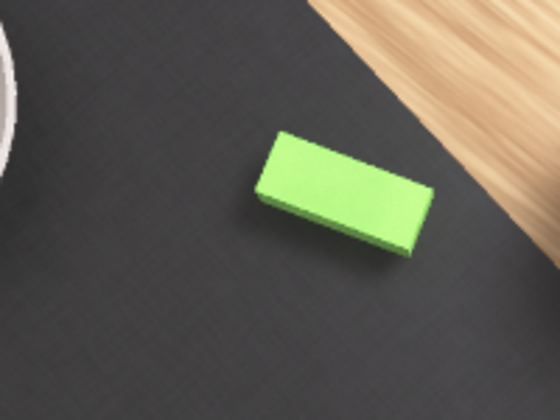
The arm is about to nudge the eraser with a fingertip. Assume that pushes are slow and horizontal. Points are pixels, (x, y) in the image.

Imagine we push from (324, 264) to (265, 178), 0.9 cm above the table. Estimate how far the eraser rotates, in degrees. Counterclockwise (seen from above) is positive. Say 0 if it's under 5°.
-14

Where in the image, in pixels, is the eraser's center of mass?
(345, 195)

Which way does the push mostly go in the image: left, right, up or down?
up
